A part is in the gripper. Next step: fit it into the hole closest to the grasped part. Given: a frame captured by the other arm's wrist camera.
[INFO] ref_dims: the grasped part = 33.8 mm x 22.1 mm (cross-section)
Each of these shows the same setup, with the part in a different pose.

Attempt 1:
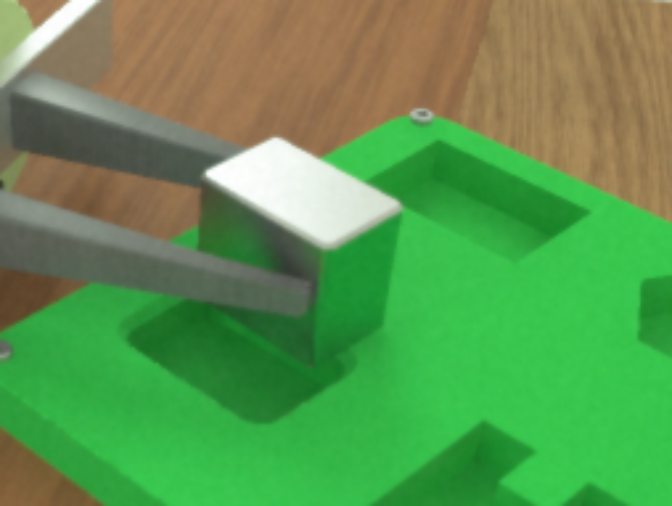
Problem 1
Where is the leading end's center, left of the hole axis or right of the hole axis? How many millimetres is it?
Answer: 9.8 mm right
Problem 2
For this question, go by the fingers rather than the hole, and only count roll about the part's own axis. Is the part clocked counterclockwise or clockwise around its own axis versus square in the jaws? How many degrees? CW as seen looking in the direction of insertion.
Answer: 22 degrees clockwise
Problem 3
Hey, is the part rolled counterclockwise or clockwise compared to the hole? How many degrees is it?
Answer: 1 degree clockwise
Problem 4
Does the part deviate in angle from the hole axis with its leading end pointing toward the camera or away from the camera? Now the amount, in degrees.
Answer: 0 degrees
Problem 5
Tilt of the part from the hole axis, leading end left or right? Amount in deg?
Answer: 0 degrees
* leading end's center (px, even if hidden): (287, 311)
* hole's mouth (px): (235, 345)
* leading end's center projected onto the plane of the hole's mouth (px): (287, 312)
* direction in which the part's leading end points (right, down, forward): [-0.01, 0.71, 0.70]

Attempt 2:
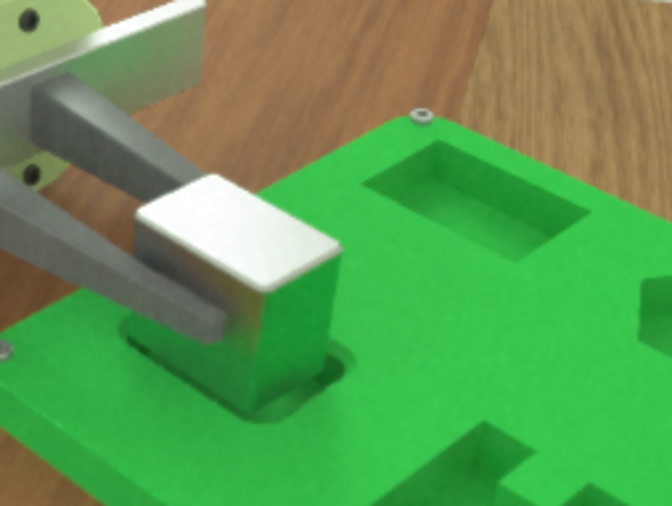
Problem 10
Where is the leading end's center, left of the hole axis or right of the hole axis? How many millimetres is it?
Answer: 2.0 mm left
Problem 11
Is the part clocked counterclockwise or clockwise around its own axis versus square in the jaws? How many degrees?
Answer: 0 degrees
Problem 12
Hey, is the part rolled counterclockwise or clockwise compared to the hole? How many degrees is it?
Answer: 0 degrees
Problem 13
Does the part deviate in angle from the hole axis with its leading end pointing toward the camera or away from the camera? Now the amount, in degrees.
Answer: 1 degree toward
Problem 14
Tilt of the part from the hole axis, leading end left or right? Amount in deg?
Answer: 1 degree left
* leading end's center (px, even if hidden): (225, 353)
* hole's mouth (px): (235, 345)
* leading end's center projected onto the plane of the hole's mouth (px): (225, 355)
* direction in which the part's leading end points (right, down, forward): [-0.03, 0.72, 0.69]
